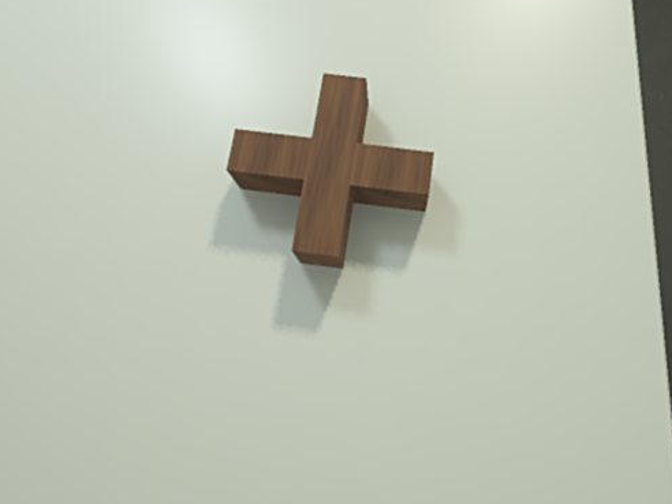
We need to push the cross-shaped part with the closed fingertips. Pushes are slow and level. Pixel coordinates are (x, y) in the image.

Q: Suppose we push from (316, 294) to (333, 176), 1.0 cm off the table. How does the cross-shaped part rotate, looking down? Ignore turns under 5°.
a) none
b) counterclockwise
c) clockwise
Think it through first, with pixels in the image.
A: In the image, it goes mostly up.
The center of mass is at (333, 171).
The push's line passes through the center of mass.
Pushing up, through the center of mass, slides it with almost no turn.
Answer: a
